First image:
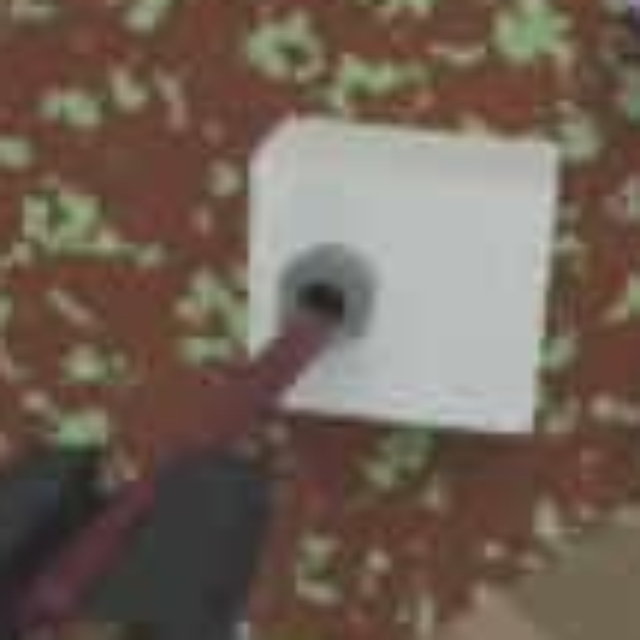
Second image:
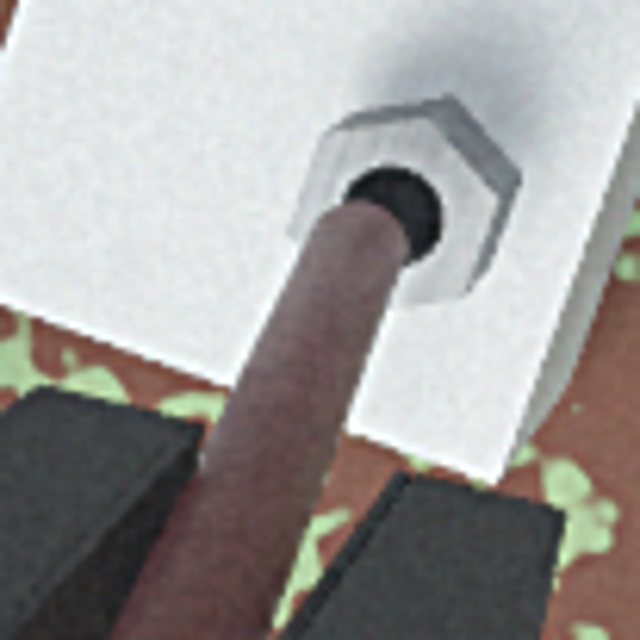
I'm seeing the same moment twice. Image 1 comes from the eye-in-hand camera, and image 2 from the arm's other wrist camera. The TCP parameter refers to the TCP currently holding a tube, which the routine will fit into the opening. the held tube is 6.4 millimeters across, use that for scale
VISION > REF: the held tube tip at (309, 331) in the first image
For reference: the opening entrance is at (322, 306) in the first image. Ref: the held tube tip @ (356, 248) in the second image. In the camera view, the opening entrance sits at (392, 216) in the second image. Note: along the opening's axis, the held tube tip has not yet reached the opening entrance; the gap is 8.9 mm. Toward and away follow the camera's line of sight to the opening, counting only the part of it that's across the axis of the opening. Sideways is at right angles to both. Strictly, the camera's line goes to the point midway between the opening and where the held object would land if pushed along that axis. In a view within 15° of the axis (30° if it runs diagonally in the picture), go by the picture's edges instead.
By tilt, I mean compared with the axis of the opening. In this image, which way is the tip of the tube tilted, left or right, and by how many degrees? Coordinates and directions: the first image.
Right, 9 degrees
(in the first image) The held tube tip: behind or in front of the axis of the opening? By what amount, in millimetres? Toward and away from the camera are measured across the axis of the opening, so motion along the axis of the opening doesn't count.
0.1 mm behind
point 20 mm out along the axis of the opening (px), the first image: (293, 365)
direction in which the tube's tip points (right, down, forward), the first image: [0.18, -0.28, 0.94]
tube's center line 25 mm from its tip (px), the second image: (301, 377)
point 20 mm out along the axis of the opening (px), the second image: (302, 294)
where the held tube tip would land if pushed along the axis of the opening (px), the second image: (393, 216)
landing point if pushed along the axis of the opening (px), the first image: (321, 306)
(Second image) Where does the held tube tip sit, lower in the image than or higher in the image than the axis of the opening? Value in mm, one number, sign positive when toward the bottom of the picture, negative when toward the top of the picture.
0.0
